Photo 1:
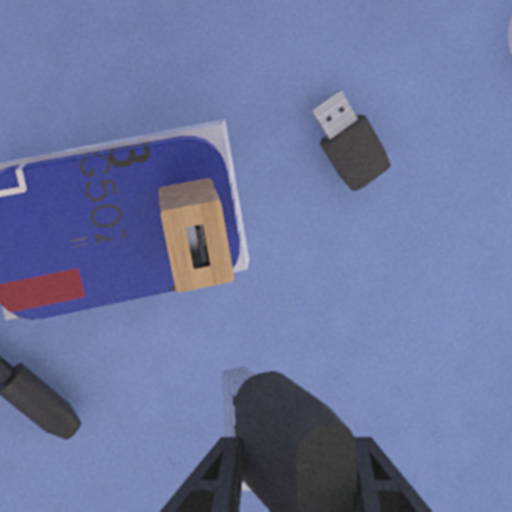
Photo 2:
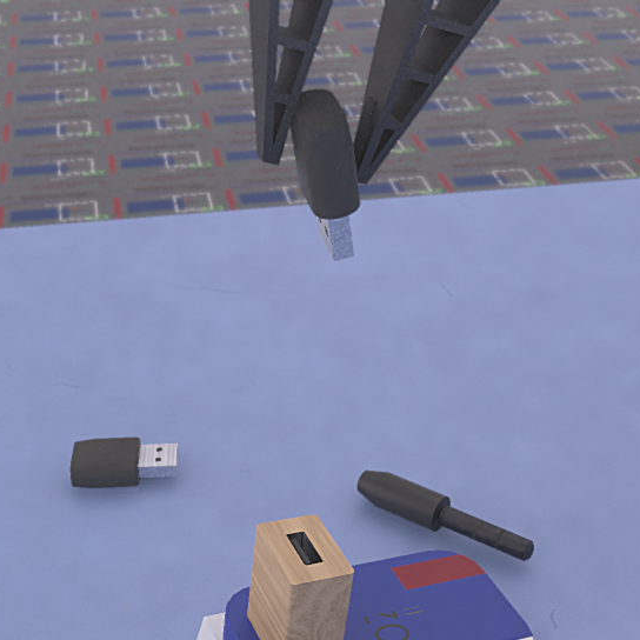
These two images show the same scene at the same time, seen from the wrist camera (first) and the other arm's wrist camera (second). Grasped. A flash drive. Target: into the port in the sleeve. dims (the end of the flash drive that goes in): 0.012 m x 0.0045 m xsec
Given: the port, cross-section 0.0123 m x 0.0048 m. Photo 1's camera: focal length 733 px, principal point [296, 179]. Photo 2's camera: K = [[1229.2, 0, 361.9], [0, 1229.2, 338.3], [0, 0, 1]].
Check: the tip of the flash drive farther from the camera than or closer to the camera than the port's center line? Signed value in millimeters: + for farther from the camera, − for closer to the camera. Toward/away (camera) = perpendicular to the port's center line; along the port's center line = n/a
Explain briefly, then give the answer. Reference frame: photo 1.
Photo 1: leading end at [235, 401], port at [198, 246]
Photo 2: leading end at [336, 244], port at [304, 548]
Let g be the gap along the axis, d the offset away from photo 1's camera, and s the offset to the right in photo 1
s ≈ 0.1 mm
In photo 1 it looks 27.2 mm out along the axis: 0.31 g + 0.95 d = 27.2
In photo 2 it looks 63.6 mm out along the axis: 0.79 g + 0.53 d - 0.3 s = 63.6
Solving: g = 78.5 mm, d = 3.0 mm
Final answer: 3.0

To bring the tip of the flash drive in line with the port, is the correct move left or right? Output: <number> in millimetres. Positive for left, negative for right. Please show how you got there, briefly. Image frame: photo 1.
Leading end at [235, 401], port at [198, 246]
Gap along the axis ≈ 78.3 mm
Pushed straight in, it lands at [200, 256]
Its miss has a component of 0.2 px right
Scale that way ≈ 3.71 px/mm
Offset = 0.2 / 3.71 = 0.1 mm
Final answer: 0.1

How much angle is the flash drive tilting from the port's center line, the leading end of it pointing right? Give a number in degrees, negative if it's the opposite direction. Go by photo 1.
-17

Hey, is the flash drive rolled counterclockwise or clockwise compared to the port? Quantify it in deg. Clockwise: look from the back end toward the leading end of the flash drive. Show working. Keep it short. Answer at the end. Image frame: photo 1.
Across its leading end, its midline runs from [222, 404] to [247, 398]
Matched to the port, that would run from [222, 406] to [246, 397]
So it's rolled about 8° clockwise
Final answer: 8 deg clockwise

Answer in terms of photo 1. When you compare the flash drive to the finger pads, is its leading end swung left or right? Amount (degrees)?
27 deg left

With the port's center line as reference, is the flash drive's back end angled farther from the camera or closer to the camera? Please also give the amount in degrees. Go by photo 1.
4 deg closer

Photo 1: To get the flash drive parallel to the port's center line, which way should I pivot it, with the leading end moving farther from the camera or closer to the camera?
Closer
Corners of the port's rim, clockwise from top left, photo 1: [185, 227], [203, 223], [210, 266], [193, 269]
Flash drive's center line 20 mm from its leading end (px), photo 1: [286, 448]
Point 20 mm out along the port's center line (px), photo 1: [204, 271]
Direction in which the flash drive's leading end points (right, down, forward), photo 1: [-0.45, -0.07, 0.89]
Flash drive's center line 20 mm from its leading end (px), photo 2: [325, 163]
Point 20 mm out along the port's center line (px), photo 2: [313, 479]
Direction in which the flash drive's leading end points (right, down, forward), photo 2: [0.10, 0.77, 0.63]
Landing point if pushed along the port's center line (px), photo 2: [299, 540]

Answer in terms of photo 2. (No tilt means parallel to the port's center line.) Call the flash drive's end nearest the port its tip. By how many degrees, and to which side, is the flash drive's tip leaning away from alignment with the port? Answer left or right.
13 degrees, right
